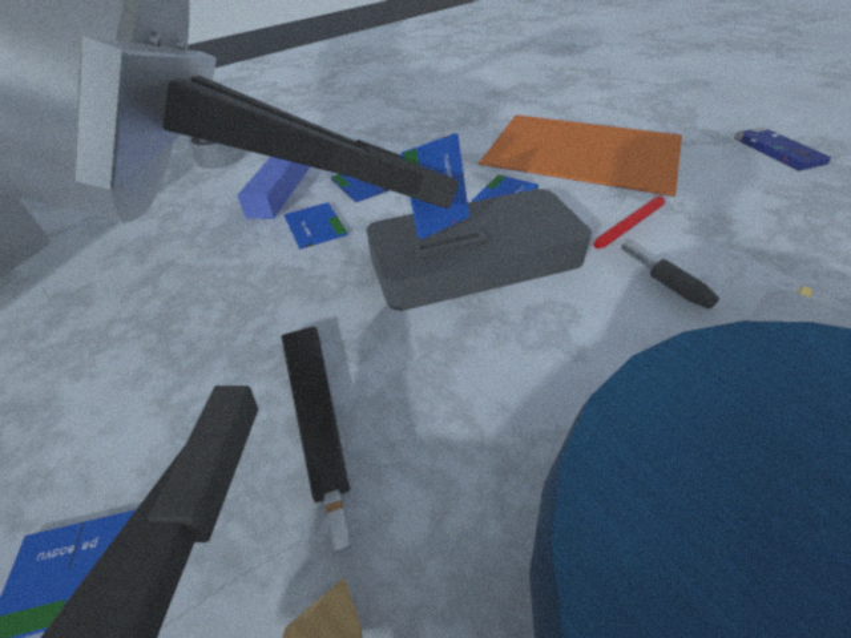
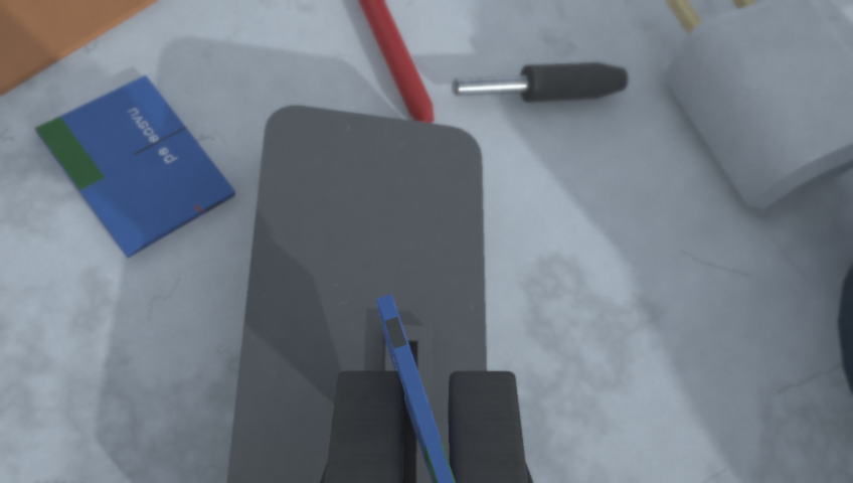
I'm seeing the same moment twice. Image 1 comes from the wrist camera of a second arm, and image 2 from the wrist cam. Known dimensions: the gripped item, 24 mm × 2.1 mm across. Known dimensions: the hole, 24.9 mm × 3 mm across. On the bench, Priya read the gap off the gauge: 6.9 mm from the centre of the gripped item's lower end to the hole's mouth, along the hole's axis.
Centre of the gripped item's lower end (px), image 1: (444, 227)
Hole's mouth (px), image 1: (450, 240)
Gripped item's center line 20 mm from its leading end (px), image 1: (435, 176)
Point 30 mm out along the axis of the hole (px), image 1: (449, 170)
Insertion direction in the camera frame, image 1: [0.04, 0.71, 0.70]
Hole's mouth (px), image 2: (408, 412)
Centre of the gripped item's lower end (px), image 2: (417, 417)
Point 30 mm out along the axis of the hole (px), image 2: (456, 369)
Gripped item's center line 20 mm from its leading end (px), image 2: (415, 401)
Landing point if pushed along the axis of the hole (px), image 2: (408, 425)
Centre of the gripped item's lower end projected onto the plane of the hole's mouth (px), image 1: (444, 241)
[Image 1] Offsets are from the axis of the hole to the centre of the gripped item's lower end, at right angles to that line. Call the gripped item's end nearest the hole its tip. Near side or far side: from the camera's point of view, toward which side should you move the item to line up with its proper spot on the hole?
Far side
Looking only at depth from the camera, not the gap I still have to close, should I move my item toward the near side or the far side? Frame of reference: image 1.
Toward the far side.
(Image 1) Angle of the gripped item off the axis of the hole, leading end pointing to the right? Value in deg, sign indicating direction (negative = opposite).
+9
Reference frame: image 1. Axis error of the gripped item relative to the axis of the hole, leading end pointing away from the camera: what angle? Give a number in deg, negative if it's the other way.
-11
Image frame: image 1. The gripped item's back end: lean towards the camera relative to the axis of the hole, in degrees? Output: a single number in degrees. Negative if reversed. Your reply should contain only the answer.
-11
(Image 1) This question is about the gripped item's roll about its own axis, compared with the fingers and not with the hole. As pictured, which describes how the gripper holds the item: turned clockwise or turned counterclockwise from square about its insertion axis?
It's held turned counterclockwise from square.
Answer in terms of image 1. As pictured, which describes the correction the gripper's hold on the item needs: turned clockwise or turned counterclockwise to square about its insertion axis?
It needs to be turned clockwise.
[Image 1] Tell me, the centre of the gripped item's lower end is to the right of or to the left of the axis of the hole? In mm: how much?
2.1 mm left
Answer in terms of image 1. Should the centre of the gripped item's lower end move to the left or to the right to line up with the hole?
Right
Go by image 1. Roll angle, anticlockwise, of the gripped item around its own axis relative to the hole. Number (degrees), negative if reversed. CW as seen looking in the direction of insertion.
+20
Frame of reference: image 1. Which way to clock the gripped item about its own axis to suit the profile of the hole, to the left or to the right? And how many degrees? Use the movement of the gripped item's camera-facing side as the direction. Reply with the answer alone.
20 degrees left
